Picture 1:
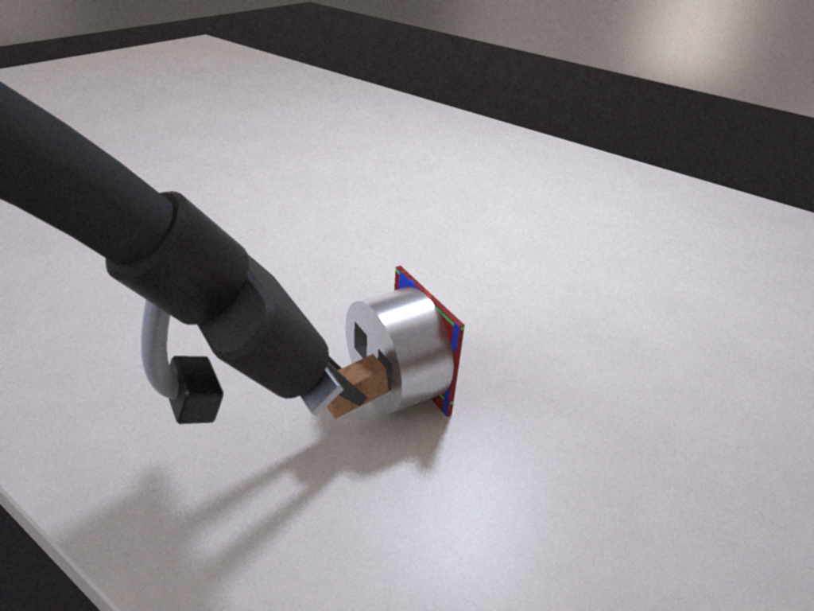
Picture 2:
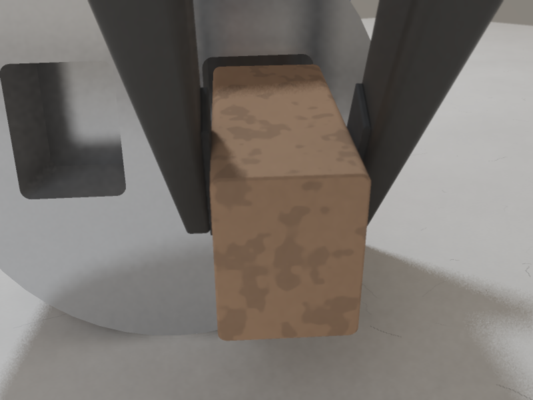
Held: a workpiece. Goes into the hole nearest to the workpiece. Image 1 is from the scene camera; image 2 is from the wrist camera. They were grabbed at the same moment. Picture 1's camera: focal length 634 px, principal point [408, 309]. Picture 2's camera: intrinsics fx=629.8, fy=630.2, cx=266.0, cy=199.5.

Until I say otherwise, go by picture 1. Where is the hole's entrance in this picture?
[384, 370]

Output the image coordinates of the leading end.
[380, 372]

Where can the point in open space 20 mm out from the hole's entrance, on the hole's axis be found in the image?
[360, 378]

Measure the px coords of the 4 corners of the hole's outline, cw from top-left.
[378, 348], [392, 364], [390, 392], [376, 375]

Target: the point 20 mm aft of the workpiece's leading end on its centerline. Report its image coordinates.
[357, 384]

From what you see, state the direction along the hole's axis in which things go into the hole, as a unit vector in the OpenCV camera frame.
[0.85, -0.26, 0.46]

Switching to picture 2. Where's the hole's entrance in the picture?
[259, 125]

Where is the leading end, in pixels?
[267, 130]

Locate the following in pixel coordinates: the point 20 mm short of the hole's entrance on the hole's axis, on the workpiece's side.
[264, 153]

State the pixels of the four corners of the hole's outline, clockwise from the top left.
[201, 57], [313, 53], [313, 187], [209, 192]

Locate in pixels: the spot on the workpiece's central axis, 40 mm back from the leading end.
[286, 245]

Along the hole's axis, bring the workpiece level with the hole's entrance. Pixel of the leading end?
[266, 125]

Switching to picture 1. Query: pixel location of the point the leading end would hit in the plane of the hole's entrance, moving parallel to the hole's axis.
[385, 371]

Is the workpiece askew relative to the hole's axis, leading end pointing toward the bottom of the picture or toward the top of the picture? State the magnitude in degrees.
up, 6.7°

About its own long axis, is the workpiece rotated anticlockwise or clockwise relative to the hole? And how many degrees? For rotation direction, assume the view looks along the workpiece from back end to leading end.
clockwise, 0.8°

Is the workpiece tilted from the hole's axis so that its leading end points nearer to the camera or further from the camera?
nearer

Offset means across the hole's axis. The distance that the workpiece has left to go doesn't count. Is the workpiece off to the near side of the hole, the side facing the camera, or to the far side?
near

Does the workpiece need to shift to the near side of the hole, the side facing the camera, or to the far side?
far

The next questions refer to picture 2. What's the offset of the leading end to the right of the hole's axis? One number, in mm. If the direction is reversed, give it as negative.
+1.3

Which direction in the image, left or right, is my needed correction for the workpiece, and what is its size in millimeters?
Left, 1.3 mm
